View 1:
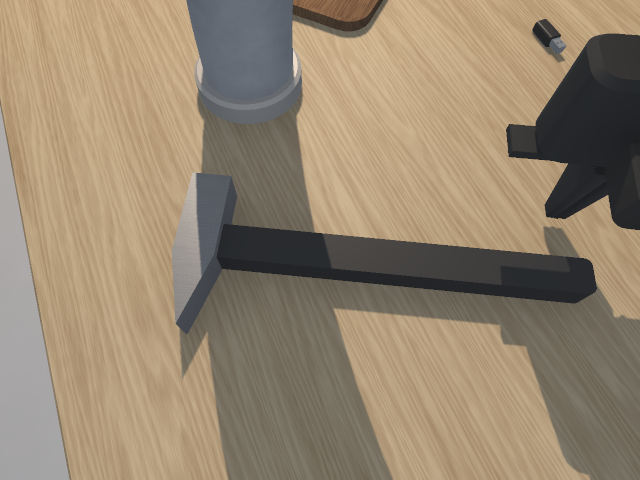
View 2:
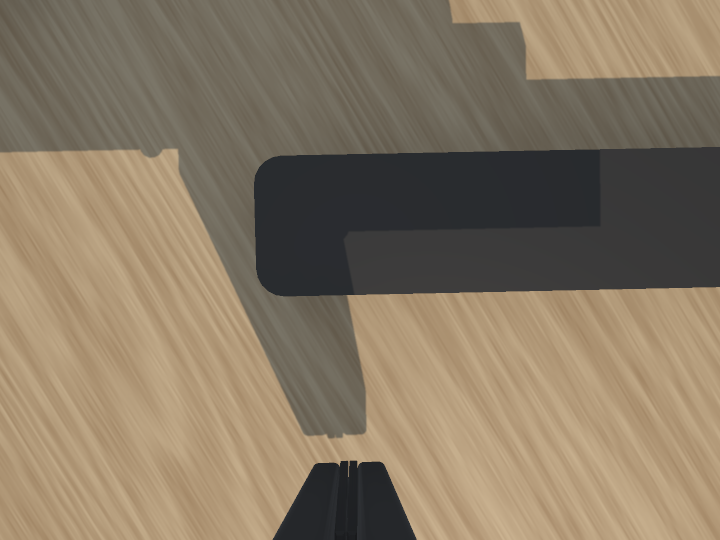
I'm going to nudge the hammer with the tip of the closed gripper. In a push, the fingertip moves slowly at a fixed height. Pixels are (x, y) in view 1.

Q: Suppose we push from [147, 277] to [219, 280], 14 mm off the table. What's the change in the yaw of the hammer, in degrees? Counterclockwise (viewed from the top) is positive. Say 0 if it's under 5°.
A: 30
